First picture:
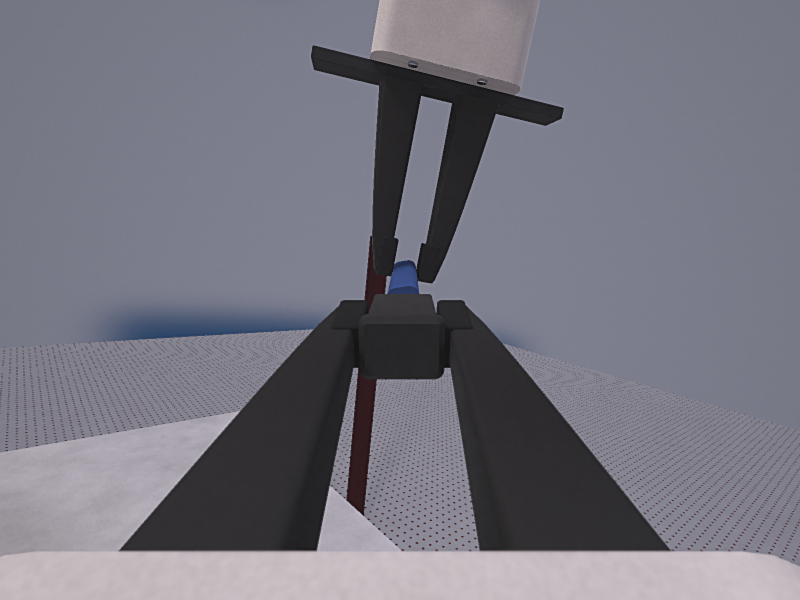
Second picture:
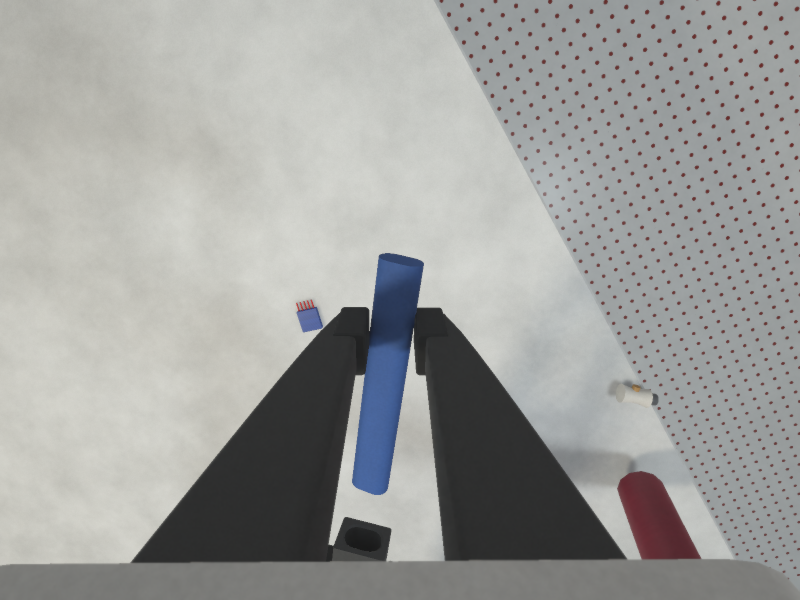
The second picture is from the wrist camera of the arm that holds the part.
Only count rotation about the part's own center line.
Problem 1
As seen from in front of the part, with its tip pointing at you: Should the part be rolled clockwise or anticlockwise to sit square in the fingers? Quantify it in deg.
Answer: Clockwise, 19 degrees
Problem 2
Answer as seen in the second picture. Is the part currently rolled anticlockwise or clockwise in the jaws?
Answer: Clockwise
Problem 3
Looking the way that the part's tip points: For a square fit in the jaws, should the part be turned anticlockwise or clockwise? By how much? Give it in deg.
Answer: Anticlockwise, 19 degrees
